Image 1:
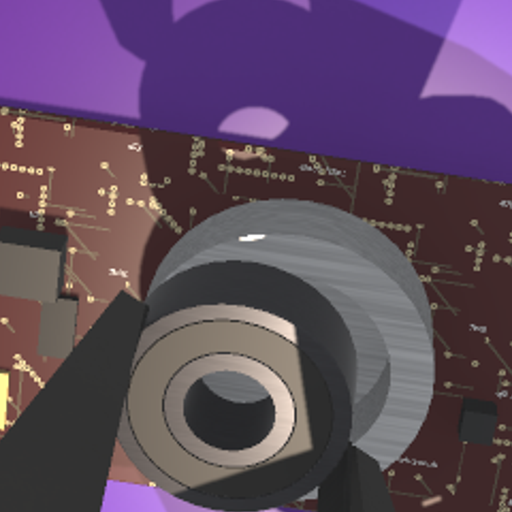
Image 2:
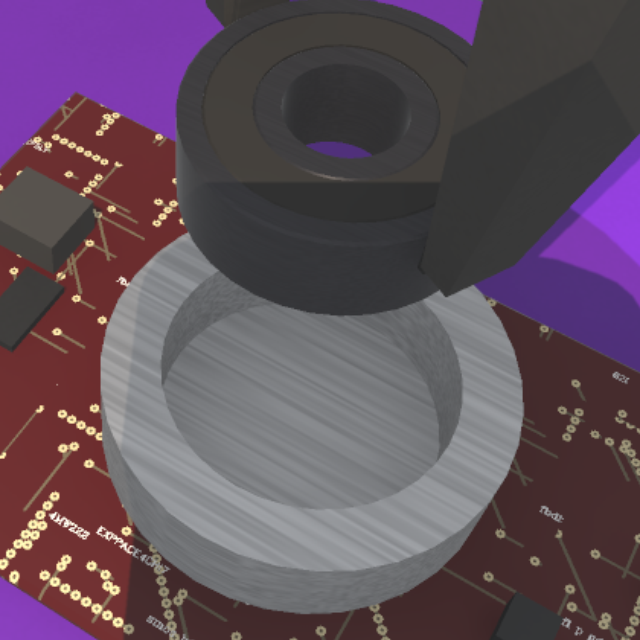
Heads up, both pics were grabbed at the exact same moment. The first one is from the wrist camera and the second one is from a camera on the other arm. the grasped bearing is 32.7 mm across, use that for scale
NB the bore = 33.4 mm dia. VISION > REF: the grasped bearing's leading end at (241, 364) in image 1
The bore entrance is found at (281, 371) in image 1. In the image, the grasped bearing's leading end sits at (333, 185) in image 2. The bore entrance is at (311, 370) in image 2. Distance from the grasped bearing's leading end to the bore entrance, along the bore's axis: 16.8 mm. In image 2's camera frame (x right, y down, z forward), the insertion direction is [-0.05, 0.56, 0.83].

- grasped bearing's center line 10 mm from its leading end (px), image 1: (230, 406)
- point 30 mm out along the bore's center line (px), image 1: (264, 493)
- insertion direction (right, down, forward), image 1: [0.05, -0.31, 0.95]
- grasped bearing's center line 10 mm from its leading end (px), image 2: (344, 118)
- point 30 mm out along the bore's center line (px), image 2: (358, 192)
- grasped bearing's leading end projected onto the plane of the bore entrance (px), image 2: (311, 280)
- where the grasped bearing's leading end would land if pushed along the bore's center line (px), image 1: (252, 304)
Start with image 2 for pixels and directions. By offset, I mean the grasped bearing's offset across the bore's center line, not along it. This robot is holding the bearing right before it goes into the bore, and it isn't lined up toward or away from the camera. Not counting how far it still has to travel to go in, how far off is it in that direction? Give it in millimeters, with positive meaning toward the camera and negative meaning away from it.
-11.9 mm
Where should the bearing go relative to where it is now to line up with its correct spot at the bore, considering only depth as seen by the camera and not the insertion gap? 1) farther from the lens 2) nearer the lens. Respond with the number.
2
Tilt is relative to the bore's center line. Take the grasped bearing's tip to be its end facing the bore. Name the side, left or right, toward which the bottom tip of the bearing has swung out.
right
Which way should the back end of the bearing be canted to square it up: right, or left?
It should be canted right.
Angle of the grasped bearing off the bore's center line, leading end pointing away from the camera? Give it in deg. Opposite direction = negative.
1
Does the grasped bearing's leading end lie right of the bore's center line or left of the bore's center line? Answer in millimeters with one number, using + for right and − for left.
-2.5
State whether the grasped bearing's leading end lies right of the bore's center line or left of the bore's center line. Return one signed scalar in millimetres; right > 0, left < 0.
-2.5
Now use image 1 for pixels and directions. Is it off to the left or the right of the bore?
left
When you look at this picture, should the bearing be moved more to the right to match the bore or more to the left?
right
